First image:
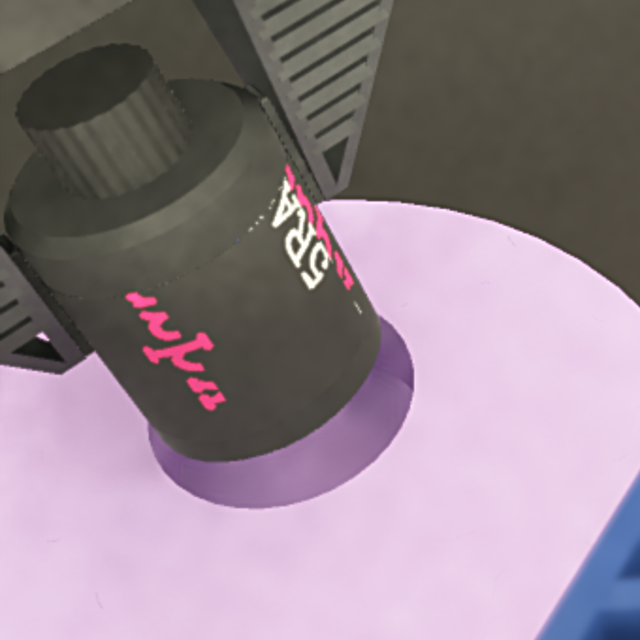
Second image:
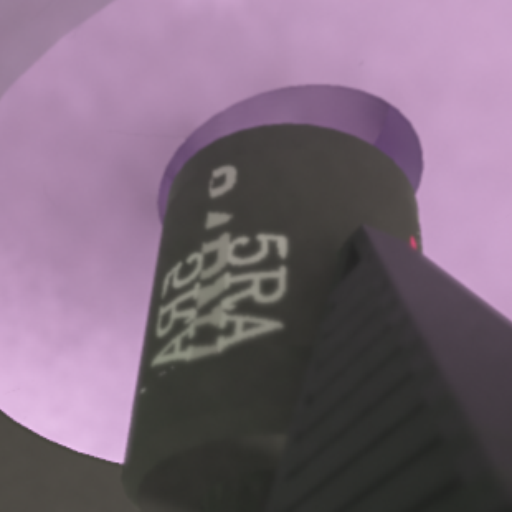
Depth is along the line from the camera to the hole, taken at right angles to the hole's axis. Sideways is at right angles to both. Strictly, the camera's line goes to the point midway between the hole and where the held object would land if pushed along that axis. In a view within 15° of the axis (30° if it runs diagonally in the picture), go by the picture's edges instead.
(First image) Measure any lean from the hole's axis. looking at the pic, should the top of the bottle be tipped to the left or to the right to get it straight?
right
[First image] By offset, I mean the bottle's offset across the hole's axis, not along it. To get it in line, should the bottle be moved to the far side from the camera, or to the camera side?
To the camera side, 1.2 mm.
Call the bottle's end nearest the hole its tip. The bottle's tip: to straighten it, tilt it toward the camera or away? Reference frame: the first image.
Away, by 11°.
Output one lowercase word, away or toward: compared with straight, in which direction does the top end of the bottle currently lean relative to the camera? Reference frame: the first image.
away
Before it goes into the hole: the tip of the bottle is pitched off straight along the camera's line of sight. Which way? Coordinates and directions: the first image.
Toward the lens
